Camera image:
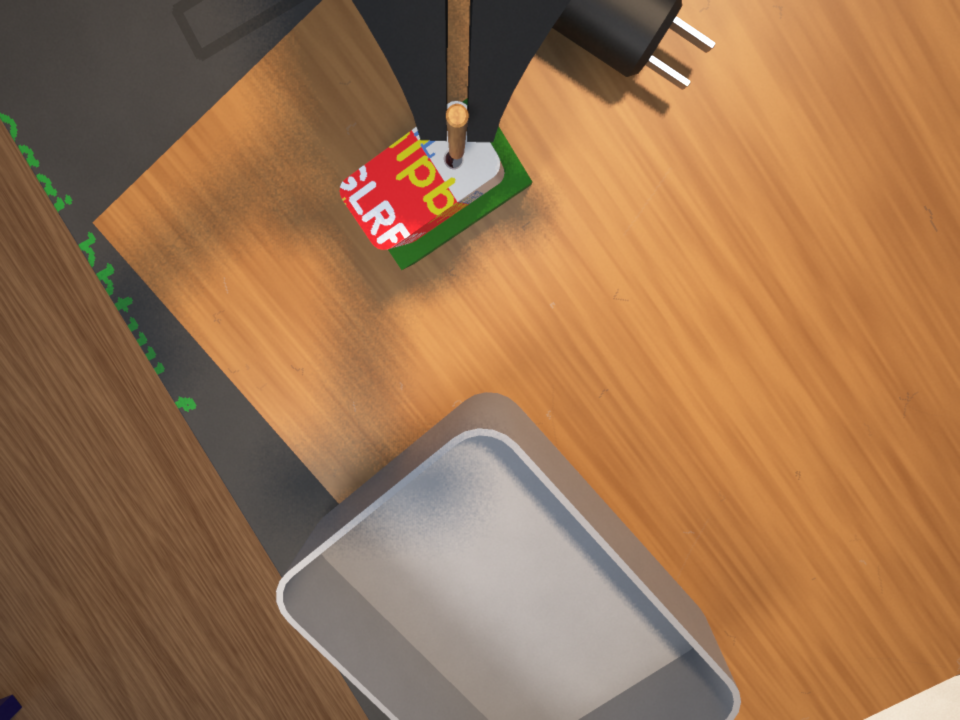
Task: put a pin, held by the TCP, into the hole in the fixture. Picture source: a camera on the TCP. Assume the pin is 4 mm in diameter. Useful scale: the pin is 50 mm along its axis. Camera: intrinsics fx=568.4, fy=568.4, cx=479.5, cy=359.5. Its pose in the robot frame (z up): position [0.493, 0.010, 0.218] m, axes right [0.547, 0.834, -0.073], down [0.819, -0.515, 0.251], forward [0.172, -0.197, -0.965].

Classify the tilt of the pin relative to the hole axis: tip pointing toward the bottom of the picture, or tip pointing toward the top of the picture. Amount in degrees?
Down, 1°

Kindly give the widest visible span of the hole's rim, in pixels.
18 px

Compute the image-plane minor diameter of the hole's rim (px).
17 px

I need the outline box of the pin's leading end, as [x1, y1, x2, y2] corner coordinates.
[450, 145, 462, 157]

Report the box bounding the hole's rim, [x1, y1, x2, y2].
[445, 149, 462, 167]

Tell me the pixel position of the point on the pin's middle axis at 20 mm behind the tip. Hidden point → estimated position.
(456, 140)

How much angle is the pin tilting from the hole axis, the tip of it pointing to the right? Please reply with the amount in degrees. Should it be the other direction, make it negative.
-7

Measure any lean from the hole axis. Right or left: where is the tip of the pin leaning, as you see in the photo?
left

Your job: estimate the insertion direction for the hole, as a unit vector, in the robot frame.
[0.00, 0.00, -1.00]

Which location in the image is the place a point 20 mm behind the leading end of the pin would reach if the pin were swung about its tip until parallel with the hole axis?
(446, 142)

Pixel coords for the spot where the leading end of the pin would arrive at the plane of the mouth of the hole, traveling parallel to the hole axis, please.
(456, 151)

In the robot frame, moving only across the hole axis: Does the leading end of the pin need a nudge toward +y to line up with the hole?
No

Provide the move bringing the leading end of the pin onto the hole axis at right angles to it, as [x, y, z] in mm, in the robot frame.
[1.0, -1.7, 0.0]

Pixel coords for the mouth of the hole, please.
(453, 158)

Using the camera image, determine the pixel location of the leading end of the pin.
(456, 151)

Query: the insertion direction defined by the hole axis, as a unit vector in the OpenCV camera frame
[0.07, -0.25, 0.97]

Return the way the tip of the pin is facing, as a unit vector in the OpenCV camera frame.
[-0.04, -0.23, 0.97]

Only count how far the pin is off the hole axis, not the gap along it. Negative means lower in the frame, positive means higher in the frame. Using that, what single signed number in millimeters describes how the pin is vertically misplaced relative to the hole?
+2 mm

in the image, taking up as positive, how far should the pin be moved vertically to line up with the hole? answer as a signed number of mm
-2 mm

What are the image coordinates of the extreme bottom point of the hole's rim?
(453, 167)

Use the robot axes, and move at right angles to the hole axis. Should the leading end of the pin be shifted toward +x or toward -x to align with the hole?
+x

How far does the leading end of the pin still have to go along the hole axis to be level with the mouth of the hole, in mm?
Can't tell exactly when looking along the axis: about 0 to 9 mm. A look from the side would settle it.
